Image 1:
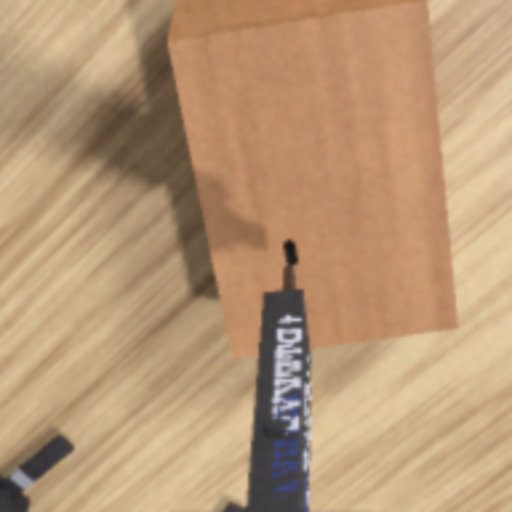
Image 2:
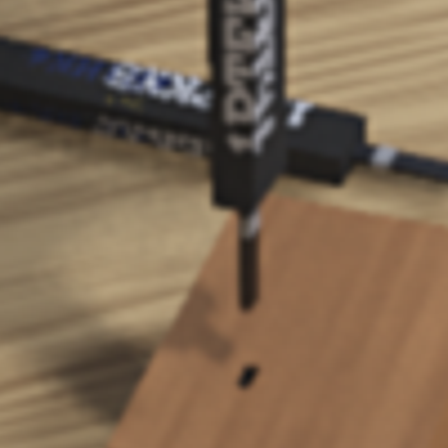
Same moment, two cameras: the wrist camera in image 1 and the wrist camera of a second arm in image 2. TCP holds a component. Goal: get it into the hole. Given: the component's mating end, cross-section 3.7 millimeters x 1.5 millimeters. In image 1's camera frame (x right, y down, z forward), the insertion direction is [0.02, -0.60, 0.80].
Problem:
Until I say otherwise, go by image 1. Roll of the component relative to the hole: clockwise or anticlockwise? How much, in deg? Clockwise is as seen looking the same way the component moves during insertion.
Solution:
Clockwise, 2 deg
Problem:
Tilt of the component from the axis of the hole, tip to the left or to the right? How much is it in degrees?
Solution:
Right, 1 deg
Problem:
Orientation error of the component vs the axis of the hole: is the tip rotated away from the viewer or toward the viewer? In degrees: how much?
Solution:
Away, 4 deg
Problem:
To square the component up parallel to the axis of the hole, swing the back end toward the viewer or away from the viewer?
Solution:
Away
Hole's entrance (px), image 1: (290, 252)
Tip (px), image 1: (289, 278)
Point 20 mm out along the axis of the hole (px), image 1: (291, 330)
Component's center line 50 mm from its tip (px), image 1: (279, 496)
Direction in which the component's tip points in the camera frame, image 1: [0.04, -0.55, 0.84]
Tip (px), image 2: (249, 302)
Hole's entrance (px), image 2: (247, 376)
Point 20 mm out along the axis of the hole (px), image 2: (244, 220)
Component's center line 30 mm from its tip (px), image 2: (247, 38)
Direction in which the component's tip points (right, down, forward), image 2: [0.03, 0.75, 0.66]
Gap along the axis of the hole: 8.9 mm
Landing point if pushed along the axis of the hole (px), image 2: (251, 369)
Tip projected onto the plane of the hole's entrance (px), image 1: (289, 245)
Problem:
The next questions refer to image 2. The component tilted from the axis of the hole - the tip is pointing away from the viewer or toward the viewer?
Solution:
Toward
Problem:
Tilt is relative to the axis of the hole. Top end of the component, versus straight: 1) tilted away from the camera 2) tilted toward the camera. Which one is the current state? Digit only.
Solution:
1
